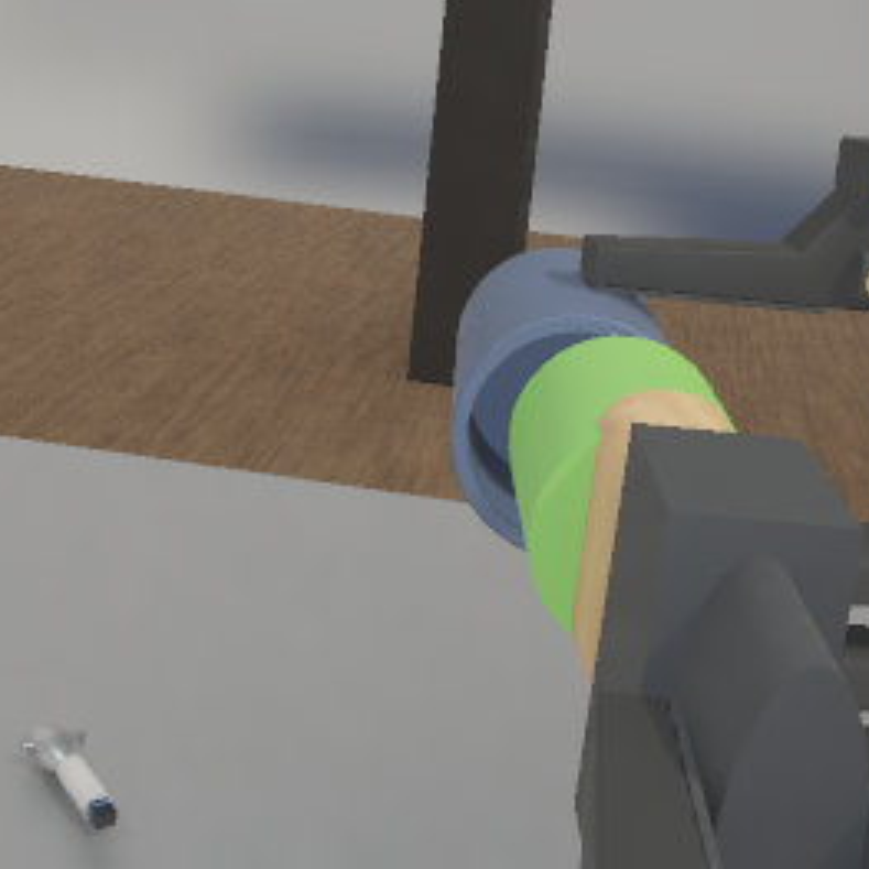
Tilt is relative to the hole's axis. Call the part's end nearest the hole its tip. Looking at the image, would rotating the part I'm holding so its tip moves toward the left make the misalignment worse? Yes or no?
Yes
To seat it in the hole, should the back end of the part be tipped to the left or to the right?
left
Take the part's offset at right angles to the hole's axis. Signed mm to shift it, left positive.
5 mm
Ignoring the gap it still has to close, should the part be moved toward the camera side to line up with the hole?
No
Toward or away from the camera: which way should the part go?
Away from the camera
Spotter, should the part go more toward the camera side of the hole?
No
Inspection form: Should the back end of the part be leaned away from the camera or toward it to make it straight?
The back end should be leaned 6° toward the camera.
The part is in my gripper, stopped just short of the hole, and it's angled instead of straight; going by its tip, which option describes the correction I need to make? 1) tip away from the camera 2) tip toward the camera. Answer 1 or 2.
1
